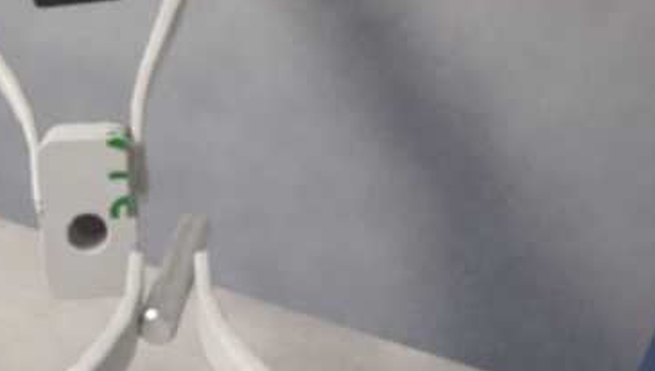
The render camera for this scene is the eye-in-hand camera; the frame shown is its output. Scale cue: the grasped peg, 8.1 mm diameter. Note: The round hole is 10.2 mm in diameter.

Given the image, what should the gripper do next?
Swing the grasped peg's tail end 14 degrees right and 10 degrees towards the camera, pivoting on its tip. Move the grasped peg 27.5 mm left and 2.2 mm away from the camera. Then slide it straight in.
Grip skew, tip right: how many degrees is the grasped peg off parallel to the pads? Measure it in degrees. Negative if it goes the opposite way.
12
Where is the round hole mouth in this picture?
(87, 233)
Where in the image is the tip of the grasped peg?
(195, 224)
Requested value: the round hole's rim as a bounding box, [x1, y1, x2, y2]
[67, 214, 107, 252]
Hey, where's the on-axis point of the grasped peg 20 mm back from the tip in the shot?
(181, 262)
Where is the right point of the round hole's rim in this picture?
(108, 232)
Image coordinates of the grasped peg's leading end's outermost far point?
(196, 235)
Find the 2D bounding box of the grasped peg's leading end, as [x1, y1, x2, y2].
[183, 213, 208, 235]
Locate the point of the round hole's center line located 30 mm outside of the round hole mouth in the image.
(79, 273)
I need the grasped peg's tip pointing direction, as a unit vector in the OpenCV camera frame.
[0.17, -0.39, 0.90]
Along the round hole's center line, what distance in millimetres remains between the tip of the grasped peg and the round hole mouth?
2.0 mm
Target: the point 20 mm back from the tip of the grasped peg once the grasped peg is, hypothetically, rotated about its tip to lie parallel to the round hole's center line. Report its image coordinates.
(202, 249)
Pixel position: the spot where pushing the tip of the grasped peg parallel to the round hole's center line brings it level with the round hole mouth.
(195, 222)
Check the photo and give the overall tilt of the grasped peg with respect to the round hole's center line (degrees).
17
